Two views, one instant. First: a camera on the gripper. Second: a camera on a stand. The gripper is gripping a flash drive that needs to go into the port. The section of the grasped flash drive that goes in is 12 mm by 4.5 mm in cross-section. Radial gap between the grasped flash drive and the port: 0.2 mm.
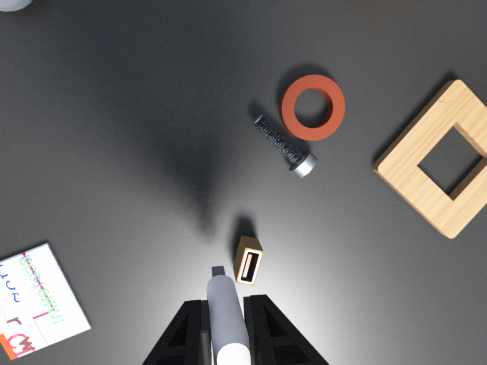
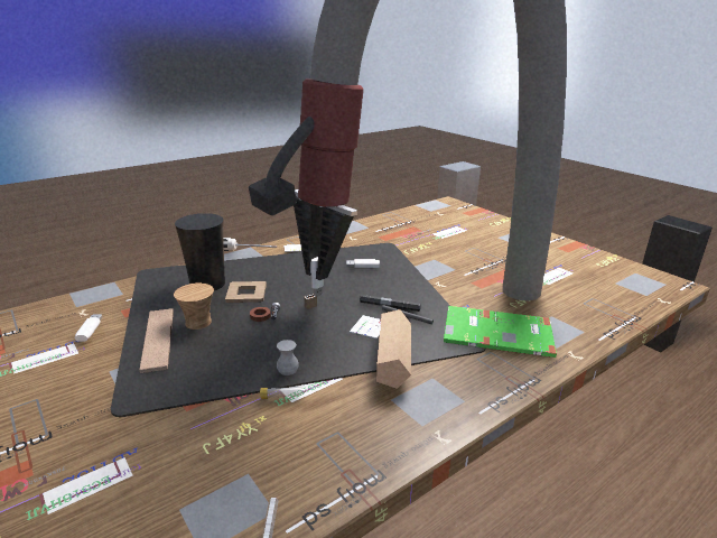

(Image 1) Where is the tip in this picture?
(218, 280)
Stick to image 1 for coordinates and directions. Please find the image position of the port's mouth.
(249, 267)
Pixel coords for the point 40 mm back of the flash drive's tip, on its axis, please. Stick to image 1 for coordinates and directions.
(230, 345)
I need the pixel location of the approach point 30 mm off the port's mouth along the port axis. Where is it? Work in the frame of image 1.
(261, 304)
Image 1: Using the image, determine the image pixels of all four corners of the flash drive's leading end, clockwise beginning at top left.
(211, 266), (223, 265), (225, 294), (213, 296)
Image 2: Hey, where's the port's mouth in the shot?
(310, 296)
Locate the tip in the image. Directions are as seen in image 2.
(317, 294)
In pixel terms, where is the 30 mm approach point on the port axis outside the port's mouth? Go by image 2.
(309, 276)
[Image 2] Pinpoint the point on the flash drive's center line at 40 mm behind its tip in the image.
(316, 266)
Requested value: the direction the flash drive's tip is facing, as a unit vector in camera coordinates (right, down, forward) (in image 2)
[0.01, 0.91, 0.41]
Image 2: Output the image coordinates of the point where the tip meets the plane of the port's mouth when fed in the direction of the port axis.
(318, 299)
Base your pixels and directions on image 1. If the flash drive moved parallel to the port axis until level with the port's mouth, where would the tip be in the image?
(217, 273)
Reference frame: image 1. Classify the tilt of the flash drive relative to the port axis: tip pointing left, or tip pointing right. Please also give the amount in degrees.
Left, 2°
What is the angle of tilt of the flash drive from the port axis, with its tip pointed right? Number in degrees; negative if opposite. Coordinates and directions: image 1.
-2
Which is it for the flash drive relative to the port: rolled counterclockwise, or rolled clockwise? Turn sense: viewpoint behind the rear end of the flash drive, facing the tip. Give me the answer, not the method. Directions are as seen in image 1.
Counterclockwise
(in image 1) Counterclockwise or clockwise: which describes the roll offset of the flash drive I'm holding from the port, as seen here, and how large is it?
Counterclockwise, 18°.
